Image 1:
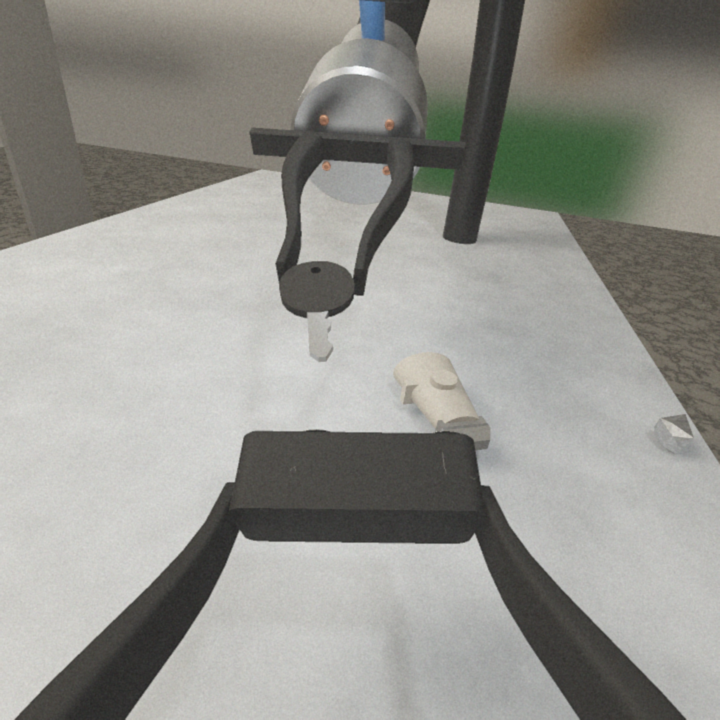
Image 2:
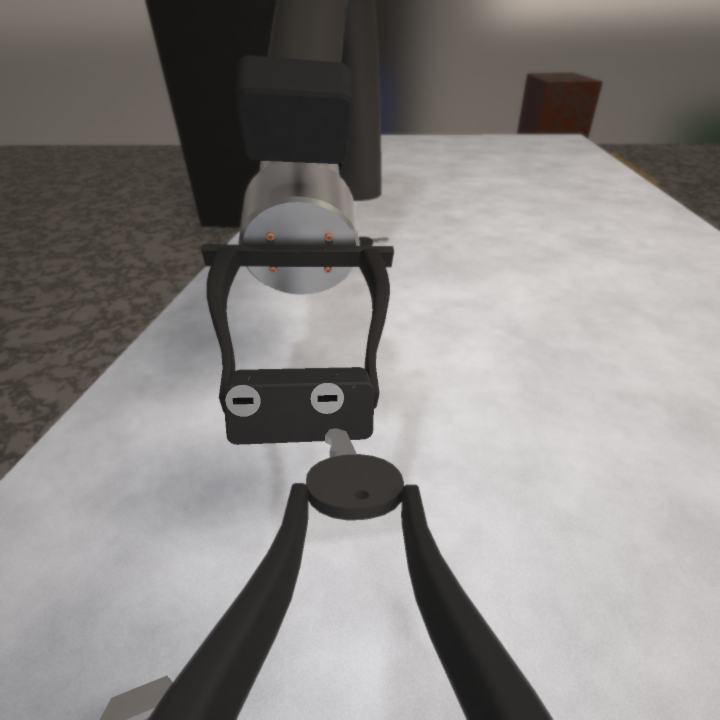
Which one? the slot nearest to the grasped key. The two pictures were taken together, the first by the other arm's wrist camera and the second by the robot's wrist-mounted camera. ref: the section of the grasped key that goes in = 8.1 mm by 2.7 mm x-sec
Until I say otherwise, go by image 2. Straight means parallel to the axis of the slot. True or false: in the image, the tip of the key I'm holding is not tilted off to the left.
False
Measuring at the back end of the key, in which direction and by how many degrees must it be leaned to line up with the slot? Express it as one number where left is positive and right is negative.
+7°
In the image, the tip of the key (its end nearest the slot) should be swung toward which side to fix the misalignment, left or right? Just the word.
right
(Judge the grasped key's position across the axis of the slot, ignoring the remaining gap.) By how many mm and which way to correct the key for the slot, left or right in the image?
0.7 mm left
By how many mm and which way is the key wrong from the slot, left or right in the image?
0.7 mm right
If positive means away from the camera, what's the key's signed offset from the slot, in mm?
+1.1 mm
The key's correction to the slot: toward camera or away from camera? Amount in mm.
Toward camera, 1.1 mm.
